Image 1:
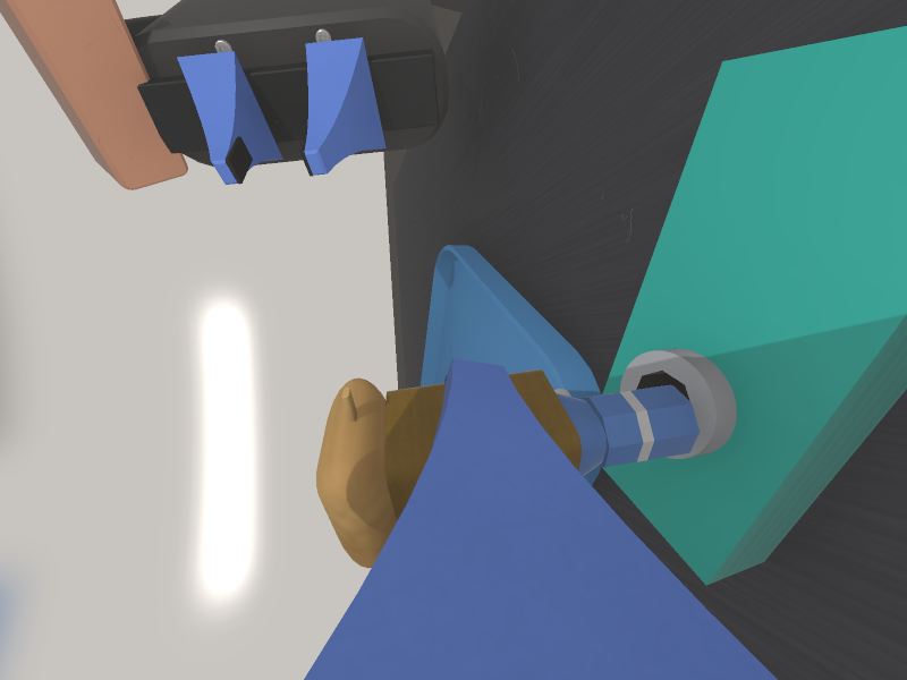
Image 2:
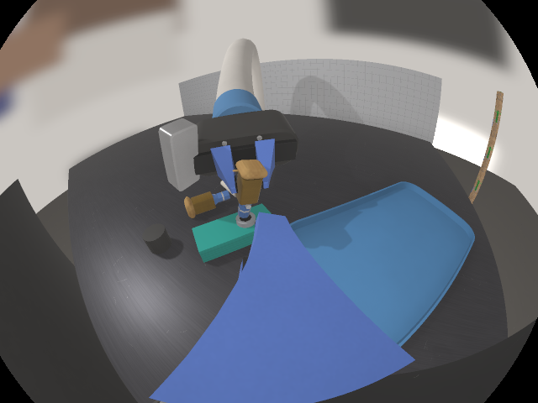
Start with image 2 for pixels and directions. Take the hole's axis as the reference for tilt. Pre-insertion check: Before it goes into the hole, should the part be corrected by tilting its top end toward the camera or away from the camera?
Its top end should be tilted 7.5° away from the camera.
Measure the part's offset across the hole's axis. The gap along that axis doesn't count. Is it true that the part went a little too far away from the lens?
Yes
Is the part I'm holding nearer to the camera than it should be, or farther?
It's farther than it should be.
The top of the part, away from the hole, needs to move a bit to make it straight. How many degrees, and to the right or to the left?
13.6° to the left
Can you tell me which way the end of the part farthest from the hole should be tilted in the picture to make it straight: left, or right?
Left
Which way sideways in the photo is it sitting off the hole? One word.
left
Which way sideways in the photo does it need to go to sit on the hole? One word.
right
